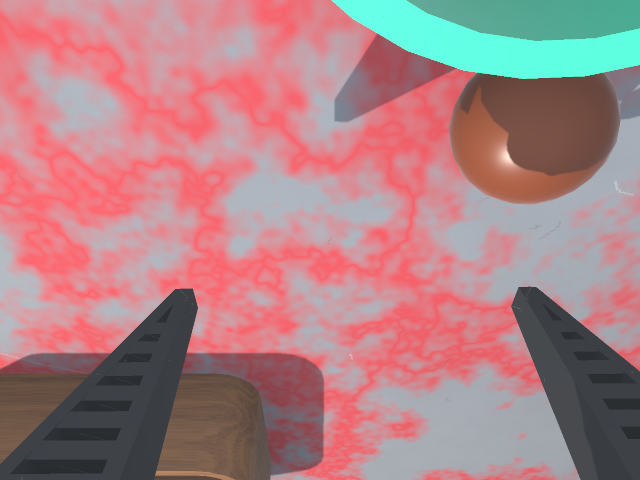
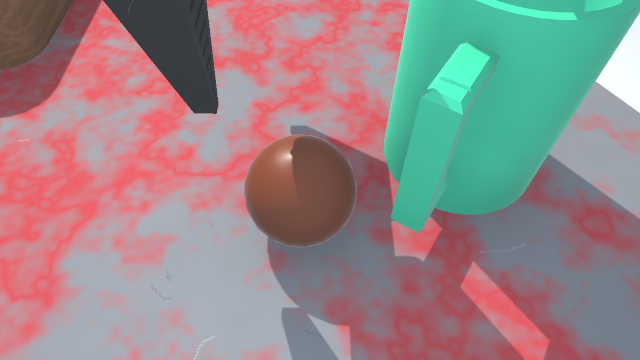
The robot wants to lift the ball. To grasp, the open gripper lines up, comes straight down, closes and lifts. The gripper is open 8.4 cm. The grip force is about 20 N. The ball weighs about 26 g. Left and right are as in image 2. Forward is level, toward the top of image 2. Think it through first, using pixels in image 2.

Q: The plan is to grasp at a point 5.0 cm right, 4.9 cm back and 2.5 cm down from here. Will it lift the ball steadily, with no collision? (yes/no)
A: Open fingertips: (349, 89) and (360, 274)
Their height above the table: 3.4 cm
Way in: clear.
The fingers overlap it by 0.2 cm from their tips.
They meet a corner or a slope.
That's too steep for friction to hold.
Answer: no
